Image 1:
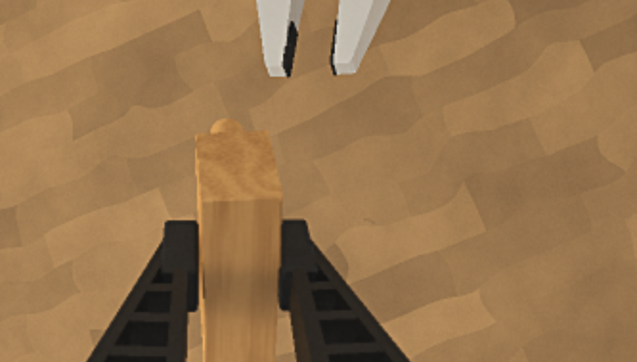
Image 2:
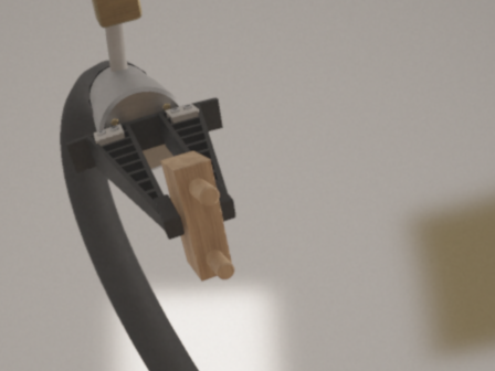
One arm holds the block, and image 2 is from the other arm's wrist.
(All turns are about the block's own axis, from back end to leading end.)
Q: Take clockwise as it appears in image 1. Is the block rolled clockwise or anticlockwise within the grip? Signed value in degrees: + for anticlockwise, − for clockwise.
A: 1.0
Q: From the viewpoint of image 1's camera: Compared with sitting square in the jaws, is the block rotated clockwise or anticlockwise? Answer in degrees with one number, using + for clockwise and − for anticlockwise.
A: -1.0
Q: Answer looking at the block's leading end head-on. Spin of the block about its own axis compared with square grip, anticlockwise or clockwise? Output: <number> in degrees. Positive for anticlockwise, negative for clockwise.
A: -1.0
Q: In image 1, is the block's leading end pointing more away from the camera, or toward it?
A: away
